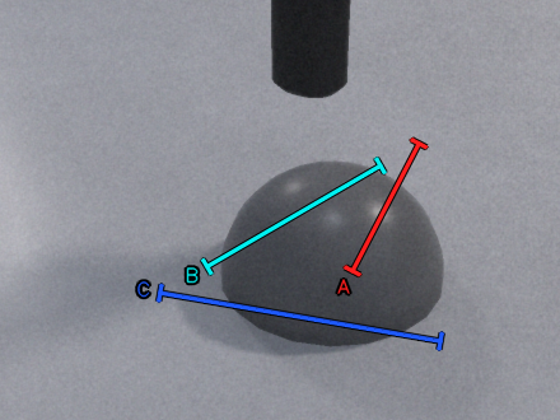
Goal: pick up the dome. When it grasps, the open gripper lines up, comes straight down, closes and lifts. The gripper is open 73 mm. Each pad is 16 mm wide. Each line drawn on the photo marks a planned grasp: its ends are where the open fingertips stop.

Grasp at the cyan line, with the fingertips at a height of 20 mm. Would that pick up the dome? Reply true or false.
false
